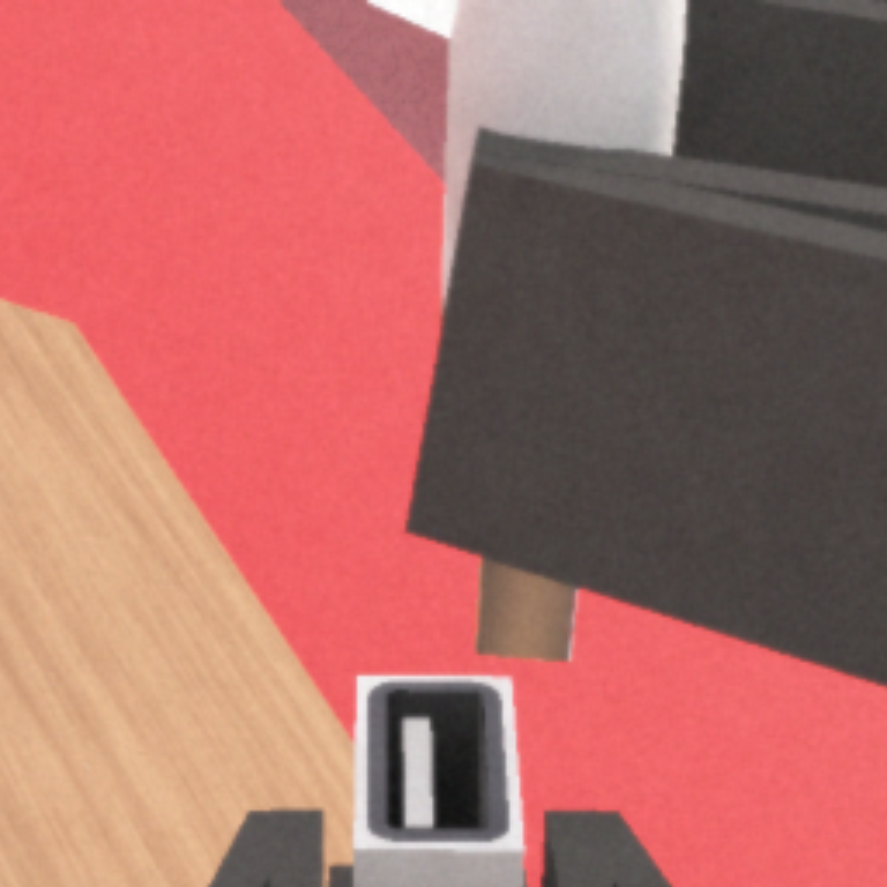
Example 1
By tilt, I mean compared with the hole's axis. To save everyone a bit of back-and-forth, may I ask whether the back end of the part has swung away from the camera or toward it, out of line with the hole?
Toward
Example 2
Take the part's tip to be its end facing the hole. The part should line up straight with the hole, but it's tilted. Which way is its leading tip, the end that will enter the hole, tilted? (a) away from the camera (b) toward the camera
a
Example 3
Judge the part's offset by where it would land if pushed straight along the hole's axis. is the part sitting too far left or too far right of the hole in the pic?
too far right
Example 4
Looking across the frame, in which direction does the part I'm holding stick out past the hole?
To the right.
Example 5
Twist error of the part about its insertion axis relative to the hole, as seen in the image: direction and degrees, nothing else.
clockwise 6°
